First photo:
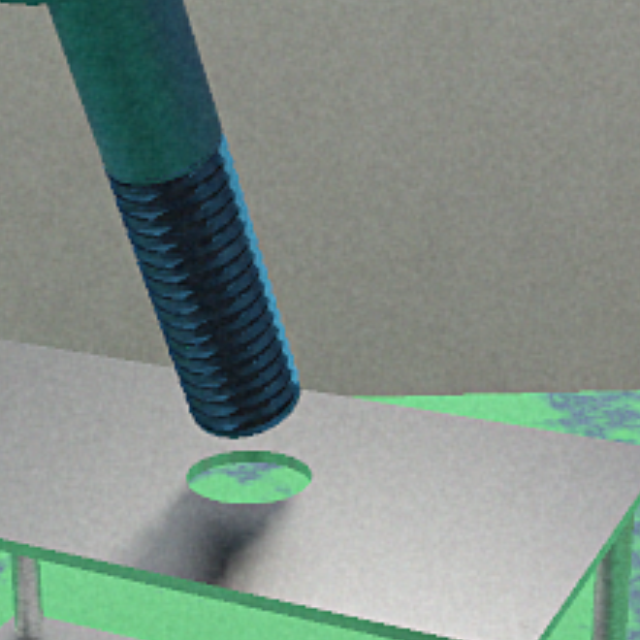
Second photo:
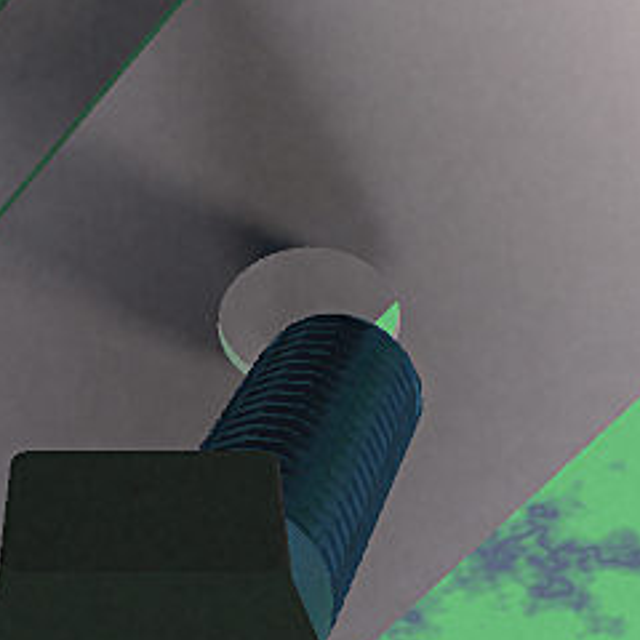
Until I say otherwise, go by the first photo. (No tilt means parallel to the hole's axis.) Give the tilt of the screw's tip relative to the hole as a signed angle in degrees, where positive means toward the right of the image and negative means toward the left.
+13.2°
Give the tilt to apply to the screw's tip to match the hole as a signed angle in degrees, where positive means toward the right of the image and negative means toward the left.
-13.2°
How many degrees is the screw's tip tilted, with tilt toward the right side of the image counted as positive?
13.2°
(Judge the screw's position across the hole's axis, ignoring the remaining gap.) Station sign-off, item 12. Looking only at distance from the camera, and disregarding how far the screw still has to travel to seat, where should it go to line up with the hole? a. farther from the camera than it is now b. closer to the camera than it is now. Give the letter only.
b
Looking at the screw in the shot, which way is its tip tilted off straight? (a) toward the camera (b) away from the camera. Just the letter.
b
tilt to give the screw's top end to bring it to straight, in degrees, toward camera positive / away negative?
-17.4°
